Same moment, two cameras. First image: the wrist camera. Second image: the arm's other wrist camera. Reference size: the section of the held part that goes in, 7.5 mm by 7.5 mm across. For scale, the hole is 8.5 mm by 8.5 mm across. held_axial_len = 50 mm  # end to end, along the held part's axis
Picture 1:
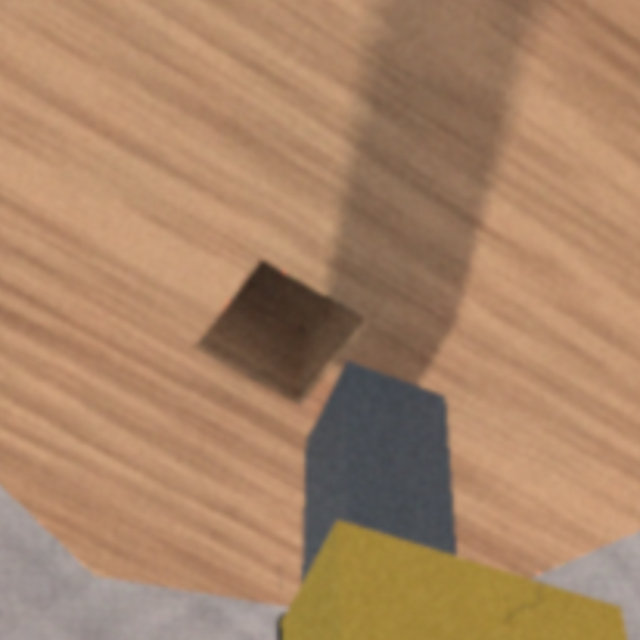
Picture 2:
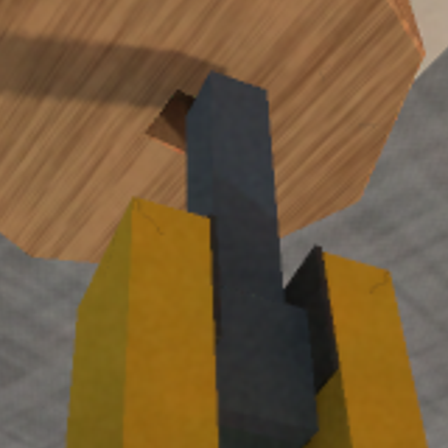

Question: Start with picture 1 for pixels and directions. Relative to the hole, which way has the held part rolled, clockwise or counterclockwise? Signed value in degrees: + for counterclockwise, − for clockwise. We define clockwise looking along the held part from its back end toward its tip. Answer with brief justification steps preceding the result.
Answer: Across its tip, its midline runs from (325, 401) to (423, 435)
Matched to the hole, that would run from (330, 394) to (418, 442)
So it's rolled about 11° counterclockwise
Answer: 11
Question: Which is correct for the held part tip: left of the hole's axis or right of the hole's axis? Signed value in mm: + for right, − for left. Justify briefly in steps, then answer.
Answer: Tip at (374, 418), hole at (280, 333)
Gap along the axis ≈ 3.4 mm
Pushed straight in, it lands at (375, 389)
Its miss has a component of 97.8 px right
Scale that way ≈ 14.1 px/mm
Offset = 97.8 / 14.1 = 6.9 mm
Answer: 6.9
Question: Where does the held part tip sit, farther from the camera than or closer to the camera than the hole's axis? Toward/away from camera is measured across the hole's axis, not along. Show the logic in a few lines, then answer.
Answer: Picture 1: tip at (374, 418), hole at (280, 333)
Picture 2: tip at (226, 102), hole at (188, 126)
Let g be the gap along the axis, d the offset away from picture 1's camera, and s the offset to the right in picture 1
s ≈ 6.9 mm
In picture 1 it looks 5.2 mm out along the axis: 0.59 g + 0.81 d - 0.04 s = 5.2
In picture 2 it looks 4.8 mm across the axis (right is positive): 1.0 d + 0.08 s = 4.8
Solving: g = 3.4 mm, d = 4.2 mm
Answer: Farther
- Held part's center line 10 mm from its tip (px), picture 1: (376, 509)
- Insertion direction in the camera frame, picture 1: [0.02, -0.73, 0.68]
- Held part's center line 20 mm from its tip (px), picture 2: (230, 218)
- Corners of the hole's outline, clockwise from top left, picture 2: (178, 91), (233, 118), (197, 159), (143, 134)
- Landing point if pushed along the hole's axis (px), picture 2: (224, 85)
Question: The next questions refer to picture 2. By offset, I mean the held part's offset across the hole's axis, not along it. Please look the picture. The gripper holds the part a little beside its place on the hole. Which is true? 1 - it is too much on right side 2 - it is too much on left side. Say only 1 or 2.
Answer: 1
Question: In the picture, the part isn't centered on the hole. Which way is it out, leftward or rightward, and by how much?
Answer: Rightward, 5.0 mm
